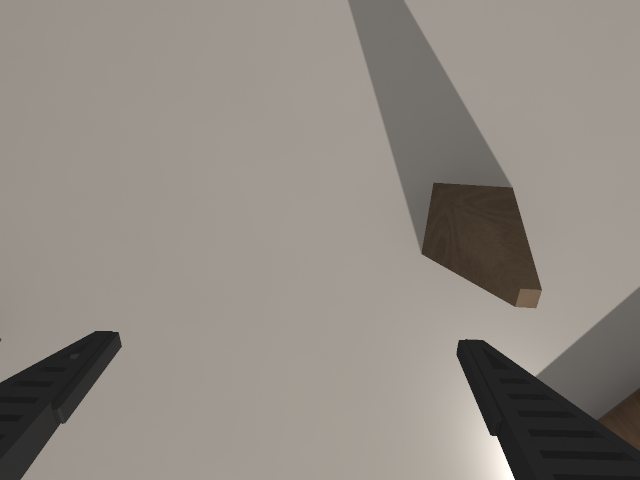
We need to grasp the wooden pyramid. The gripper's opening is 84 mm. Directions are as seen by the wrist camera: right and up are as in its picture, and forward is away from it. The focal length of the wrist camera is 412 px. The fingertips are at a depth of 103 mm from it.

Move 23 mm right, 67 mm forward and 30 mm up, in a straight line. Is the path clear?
No
